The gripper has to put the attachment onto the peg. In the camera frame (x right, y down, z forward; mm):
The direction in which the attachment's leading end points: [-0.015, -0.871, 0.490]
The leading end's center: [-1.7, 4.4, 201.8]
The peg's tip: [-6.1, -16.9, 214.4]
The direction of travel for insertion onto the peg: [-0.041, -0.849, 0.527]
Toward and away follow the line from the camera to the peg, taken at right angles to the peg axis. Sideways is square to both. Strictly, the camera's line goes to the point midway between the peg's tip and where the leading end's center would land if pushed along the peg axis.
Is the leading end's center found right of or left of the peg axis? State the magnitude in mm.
3.4 mm right

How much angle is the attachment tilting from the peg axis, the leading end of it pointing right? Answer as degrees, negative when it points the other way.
2

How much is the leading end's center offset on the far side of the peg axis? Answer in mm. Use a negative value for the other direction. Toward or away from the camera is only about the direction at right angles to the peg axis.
0.6

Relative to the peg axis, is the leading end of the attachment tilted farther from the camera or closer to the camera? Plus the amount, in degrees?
2° closer
